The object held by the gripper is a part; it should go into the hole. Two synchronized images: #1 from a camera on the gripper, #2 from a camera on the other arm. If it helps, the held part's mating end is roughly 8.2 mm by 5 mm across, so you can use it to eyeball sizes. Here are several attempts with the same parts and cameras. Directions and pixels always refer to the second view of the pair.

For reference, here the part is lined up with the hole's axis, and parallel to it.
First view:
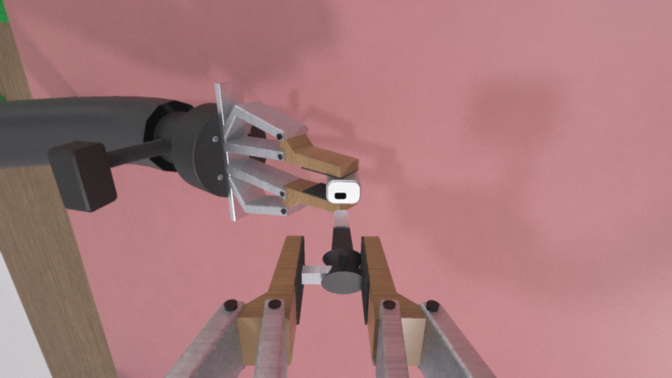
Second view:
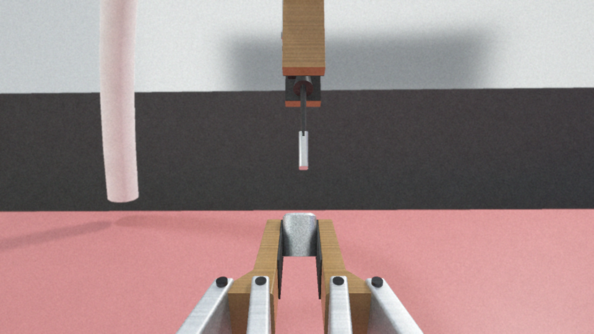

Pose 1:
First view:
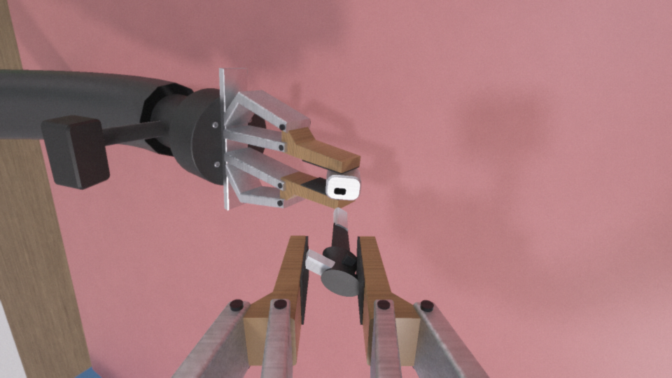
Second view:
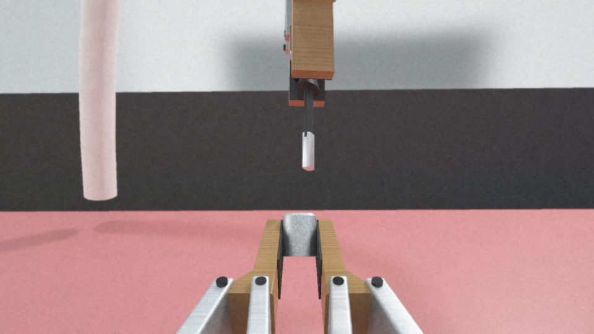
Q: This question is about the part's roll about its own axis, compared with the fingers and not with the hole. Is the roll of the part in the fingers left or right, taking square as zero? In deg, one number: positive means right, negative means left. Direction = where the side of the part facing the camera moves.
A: -31
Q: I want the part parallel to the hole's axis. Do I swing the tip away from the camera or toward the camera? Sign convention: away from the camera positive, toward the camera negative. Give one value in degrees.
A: 0
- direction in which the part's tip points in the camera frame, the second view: [-0.01, 0.97, -0.25]

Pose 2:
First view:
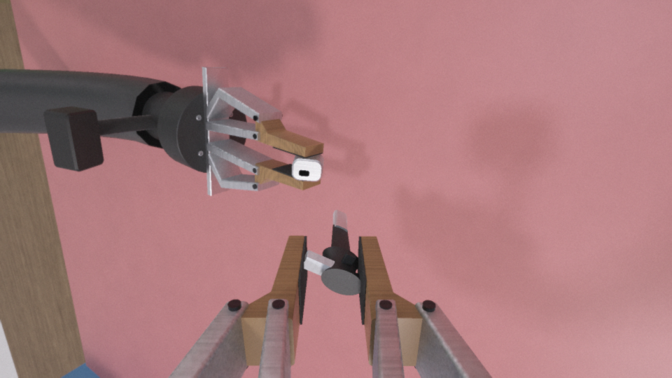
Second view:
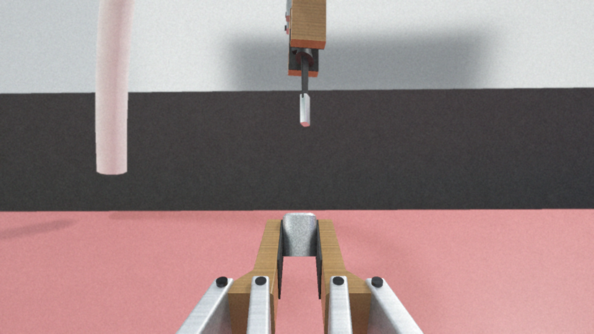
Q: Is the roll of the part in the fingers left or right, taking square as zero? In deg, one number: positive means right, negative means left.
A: -27
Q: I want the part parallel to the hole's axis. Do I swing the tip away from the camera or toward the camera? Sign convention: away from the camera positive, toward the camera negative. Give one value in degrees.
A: 0
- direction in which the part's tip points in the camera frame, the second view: [0.00, 0.97, -0.25]

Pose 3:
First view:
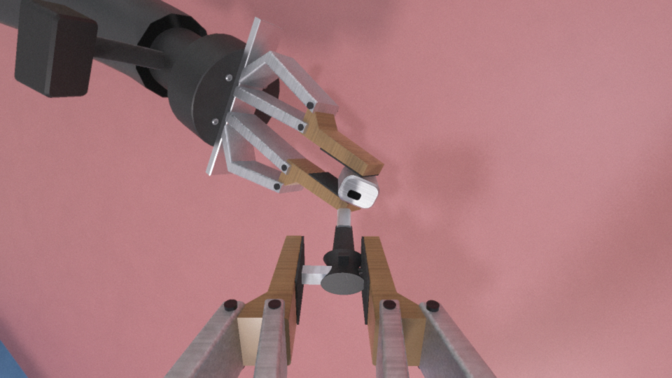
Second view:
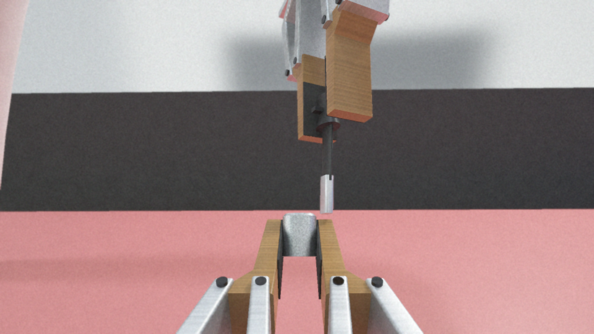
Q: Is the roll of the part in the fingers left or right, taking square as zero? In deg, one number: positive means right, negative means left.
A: 0
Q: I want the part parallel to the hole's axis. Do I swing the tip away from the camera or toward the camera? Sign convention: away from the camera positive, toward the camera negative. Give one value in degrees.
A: -1
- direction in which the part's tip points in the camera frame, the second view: [-0.04, 0.97, -0.24]
